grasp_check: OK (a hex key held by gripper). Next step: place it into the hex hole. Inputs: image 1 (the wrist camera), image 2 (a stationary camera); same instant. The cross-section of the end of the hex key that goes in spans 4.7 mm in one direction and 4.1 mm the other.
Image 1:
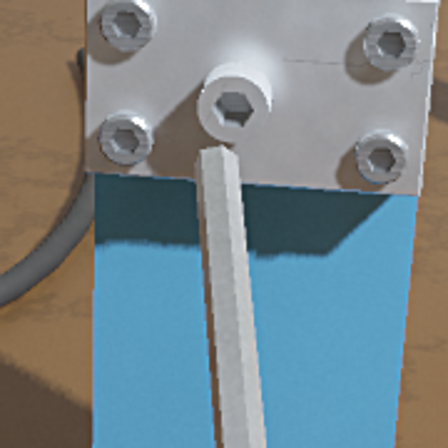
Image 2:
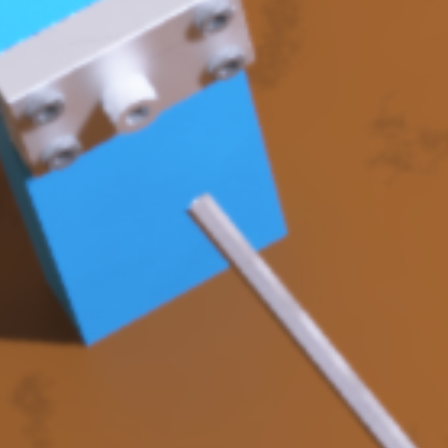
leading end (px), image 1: (215, 158)
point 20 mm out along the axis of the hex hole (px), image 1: (216, 168)
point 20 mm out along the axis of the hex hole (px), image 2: (193, 200)
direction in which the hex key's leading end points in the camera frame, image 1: [-0.14, -0.73, 0.67]
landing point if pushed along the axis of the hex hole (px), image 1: (233, 97)

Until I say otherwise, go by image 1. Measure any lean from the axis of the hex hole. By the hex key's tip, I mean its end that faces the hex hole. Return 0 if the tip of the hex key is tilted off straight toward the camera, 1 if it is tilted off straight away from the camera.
0
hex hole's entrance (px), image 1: (233, 109)

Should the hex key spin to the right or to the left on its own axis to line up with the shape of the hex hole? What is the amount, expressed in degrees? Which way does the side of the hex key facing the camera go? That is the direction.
right, 15°

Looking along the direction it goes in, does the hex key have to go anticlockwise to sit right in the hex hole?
No
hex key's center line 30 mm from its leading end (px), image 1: (235, 384)

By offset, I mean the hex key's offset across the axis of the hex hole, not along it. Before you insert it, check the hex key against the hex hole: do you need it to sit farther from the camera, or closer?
Farther

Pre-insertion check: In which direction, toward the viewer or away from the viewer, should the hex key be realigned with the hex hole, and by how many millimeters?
Away from the viewer, 2 mm
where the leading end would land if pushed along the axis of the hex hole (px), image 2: (137, 110)
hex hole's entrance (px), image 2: (138, 115)

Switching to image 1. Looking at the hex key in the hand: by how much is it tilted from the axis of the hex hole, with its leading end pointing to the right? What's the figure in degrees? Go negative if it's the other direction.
-15

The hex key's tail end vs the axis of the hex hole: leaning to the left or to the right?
right
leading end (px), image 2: (195, 201)

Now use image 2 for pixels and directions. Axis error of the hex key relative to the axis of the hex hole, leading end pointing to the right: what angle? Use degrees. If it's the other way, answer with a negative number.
-6

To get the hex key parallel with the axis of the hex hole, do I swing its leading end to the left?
no
